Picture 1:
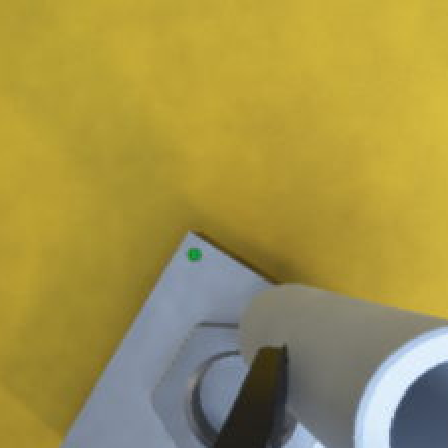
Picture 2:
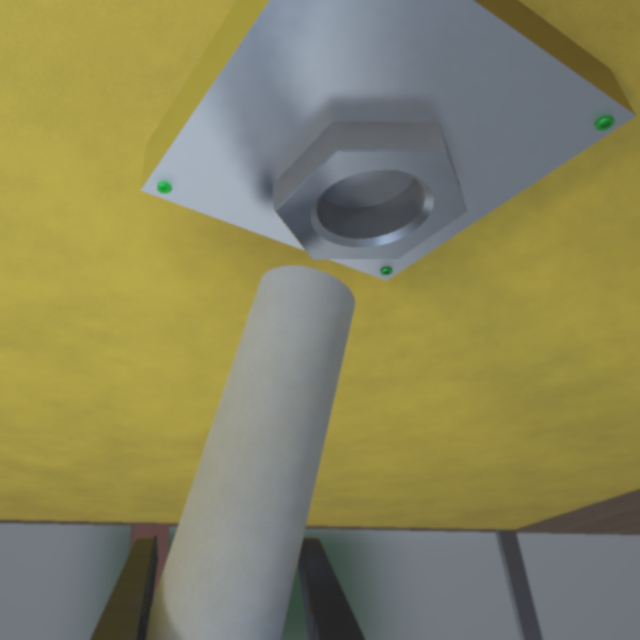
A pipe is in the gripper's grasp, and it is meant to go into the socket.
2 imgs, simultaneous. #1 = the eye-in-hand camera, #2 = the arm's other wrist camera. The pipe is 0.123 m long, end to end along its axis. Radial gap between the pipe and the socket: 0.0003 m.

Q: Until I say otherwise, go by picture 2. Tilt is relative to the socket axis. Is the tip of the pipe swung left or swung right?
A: It's swung right.
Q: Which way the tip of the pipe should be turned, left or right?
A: It should be turned to the left.
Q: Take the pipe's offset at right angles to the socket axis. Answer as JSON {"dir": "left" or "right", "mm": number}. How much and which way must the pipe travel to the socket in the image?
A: {"dir": "right", "mm": 22.3}
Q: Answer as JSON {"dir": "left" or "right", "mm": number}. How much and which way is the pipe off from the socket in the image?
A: {"dir": "left", "mm": 22.3}
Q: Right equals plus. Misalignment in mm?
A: -22.3 mm
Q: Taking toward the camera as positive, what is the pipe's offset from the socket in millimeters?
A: -19.7 mm
